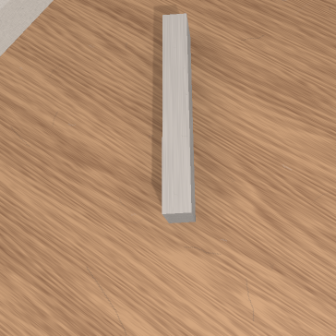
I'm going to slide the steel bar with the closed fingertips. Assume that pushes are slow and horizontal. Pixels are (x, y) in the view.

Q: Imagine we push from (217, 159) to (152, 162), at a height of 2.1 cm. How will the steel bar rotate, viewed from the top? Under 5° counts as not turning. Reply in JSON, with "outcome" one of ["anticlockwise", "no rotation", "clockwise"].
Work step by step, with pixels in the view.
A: In the view, it goes mostly left.
The center of mass is at (178, 113). Projected to the push's height, it's at (177, 109).
The push's line passes below the center of mass.
Pushing left, below the center of mass, turns it clockwise.
Answer: {"outcome": "clockwise"}
